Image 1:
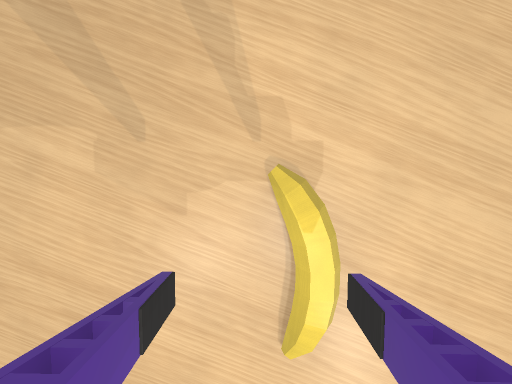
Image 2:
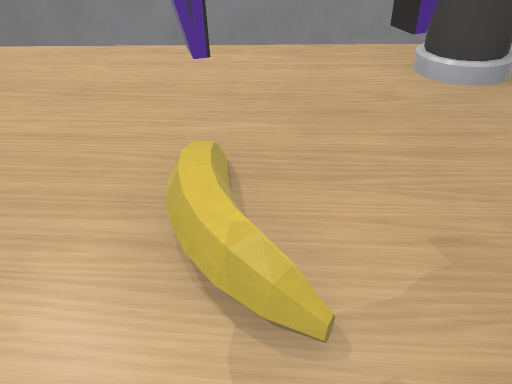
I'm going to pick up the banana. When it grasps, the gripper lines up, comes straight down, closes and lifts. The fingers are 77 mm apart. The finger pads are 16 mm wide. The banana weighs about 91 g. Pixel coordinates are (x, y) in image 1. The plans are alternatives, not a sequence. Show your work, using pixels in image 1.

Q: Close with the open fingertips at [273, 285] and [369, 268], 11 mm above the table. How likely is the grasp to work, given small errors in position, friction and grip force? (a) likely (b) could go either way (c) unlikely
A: Way in: clear.
The fingers overlap it by 19 mm from their tips.
Width at the pads: 37 mm
Once gripped, the pads press on it about 10° from head-on.
Weight: about 91 g
Center of mass: [309, 265], 14 mm horizontally from the middle of where it's gripped
The pads can hold that.
Answer: a

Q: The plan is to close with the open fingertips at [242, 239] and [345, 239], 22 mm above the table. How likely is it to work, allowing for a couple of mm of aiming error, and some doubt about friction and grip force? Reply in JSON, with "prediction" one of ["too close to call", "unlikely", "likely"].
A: Way in: clear.
The fingers overlap it by 8 mm from their tips.
They meet a corner or a slope.
That's too steep for friction to hold.
Answer: {"prediction": "unlikely"}
